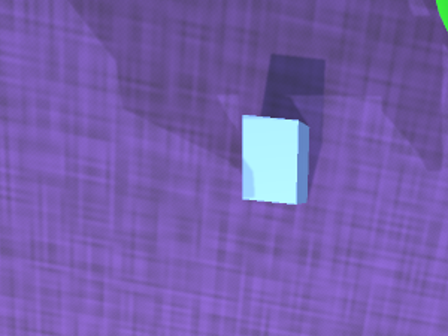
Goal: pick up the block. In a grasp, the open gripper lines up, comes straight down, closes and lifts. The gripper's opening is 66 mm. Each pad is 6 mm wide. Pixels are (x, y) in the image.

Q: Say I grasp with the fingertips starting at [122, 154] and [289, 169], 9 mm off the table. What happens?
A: A finger hits the block on the way in.
